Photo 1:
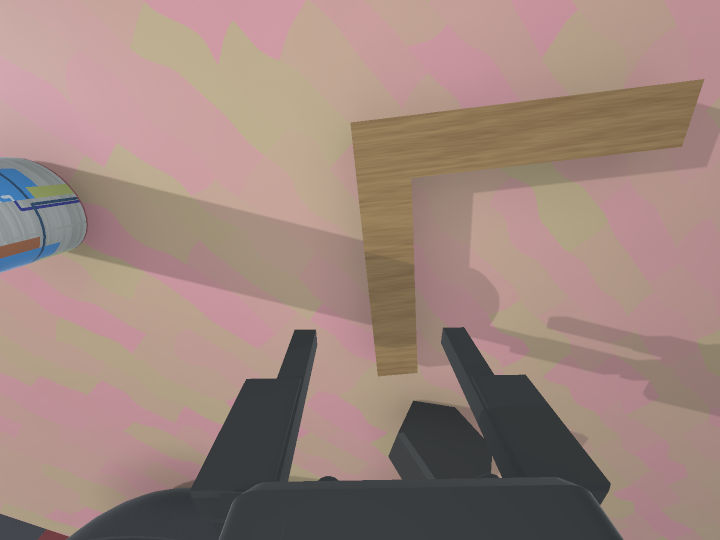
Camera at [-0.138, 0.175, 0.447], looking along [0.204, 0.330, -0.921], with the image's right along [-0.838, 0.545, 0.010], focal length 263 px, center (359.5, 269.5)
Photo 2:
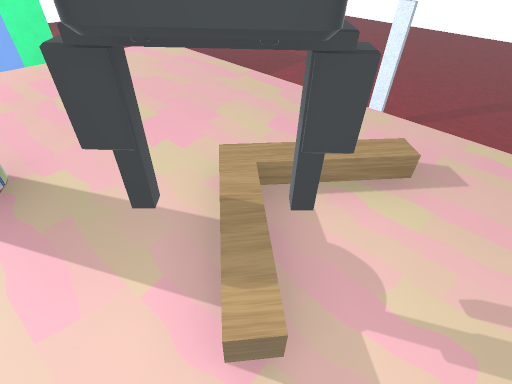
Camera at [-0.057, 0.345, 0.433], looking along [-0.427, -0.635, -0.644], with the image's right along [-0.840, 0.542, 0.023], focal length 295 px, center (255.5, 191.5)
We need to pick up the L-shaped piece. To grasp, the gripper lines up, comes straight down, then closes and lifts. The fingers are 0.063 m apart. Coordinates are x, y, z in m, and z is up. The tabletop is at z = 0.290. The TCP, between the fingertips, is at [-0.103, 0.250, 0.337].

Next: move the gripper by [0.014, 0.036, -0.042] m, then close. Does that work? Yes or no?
Yes

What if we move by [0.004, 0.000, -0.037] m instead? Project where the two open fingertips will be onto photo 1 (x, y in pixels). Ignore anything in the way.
[320, 302] and [418, 301]

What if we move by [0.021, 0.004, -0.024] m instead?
[298, 331] and [401, 330]

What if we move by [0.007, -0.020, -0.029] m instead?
[294, 287] and [401, 286]

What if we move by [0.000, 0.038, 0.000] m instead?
[357, 382] and [471, 380]
